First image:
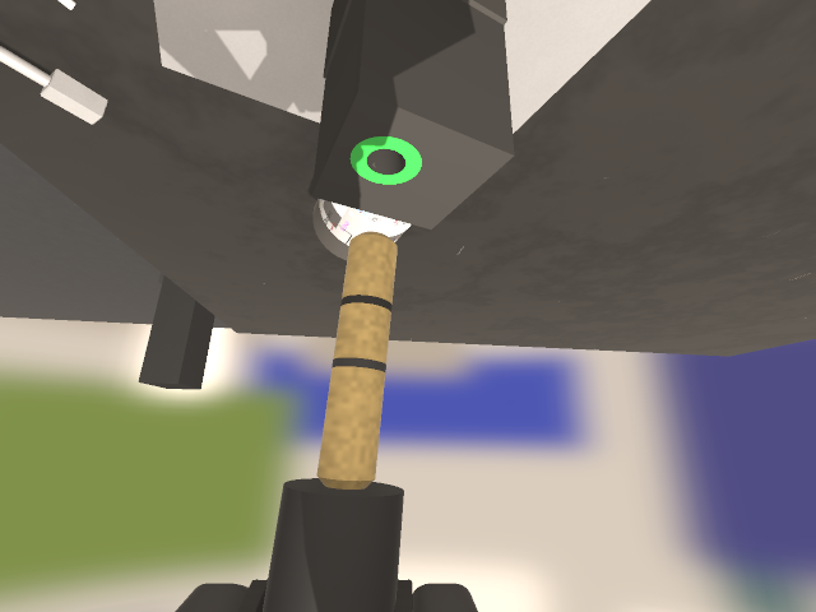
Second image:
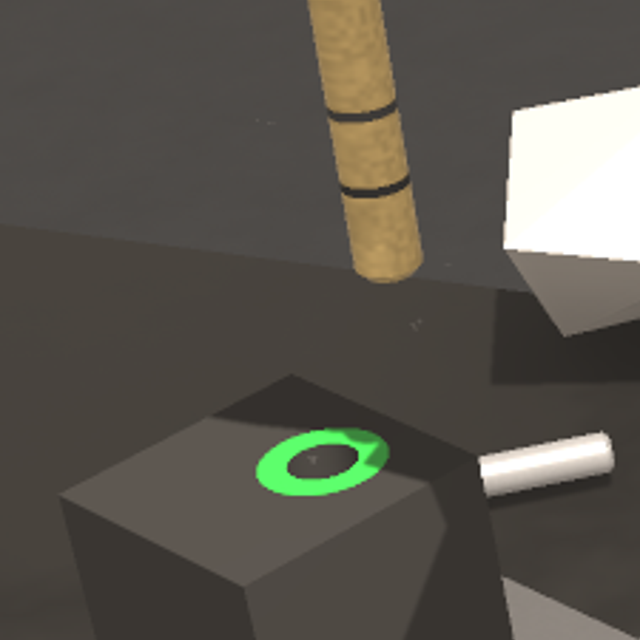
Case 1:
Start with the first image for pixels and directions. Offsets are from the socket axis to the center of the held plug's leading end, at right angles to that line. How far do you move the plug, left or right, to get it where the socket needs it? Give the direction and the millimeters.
1 mm right

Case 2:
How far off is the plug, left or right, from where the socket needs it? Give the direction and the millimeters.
1 mm left

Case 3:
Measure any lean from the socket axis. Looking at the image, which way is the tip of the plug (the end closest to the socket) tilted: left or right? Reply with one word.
right

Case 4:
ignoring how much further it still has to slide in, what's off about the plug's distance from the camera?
it's too close

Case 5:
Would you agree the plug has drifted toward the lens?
Yes
